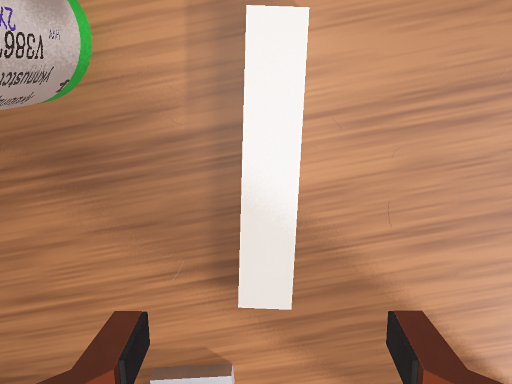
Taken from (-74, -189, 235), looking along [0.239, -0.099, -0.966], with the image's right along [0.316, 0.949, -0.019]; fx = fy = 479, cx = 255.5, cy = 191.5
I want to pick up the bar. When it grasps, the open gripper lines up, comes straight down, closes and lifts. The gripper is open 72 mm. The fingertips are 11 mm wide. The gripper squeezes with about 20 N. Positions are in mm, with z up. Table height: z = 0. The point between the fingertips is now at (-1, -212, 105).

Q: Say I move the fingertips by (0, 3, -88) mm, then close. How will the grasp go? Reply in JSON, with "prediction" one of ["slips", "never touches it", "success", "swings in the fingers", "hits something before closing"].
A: {"prediction": "success"}

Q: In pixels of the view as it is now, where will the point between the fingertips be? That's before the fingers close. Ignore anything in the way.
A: (271, 228)

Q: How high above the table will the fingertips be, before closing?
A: 17 mm

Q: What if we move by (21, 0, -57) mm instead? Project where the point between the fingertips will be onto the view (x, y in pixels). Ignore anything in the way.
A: (281, 297)

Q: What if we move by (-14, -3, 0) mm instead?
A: (243, 291)
